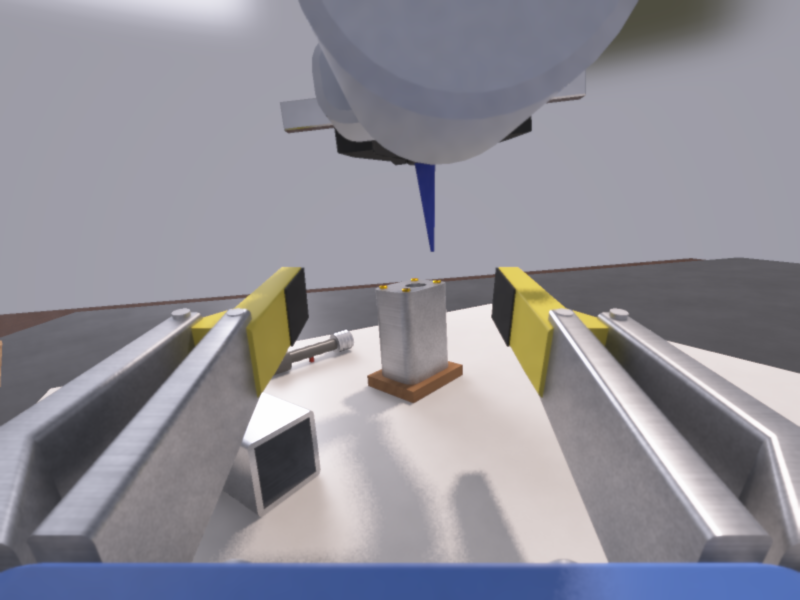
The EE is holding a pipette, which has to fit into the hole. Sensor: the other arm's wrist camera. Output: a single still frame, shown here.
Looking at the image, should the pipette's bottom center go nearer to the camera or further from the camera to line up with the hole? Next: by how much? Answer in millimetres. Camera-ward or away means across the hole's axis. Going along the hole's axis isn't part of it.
Unclear from this view: probably between 6.0 mm nearer and 9.0 mm further. I'd look again from closer, or from another side.

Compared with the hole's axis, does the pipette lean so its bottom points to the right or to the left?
right

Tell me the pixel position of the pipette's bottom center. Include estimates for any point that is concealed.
(432, 251)

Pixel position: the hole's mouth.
(415, 285)

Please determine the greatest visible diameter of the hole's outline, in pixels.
22

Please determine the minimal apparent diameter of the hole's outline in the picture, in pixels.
4

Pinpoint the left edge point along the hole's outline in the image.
(404, 285)

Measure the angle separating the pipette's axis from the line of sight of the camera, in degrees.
85

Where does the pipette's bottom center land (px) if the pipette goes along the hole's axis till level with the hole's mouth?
(433, 285)

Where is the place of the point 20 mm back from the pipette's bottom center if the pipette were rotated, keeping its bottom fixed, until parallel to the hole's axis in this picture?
(431, 217)

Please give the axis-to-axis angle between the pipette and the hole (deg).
2
